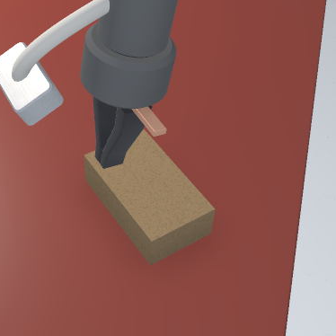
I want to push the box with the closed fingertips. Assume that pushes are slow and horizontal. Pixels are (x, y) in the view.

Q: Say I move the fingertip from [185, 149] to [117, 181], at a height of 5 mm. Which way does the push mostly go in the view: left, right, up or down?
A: left

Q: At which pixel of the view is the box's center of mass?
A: [146, 193]

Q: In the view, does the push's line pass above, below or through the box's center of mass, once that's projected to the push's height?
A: Above it

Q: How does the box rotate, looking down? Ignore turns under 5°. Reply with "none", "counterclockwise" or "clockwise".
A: counterclockwise
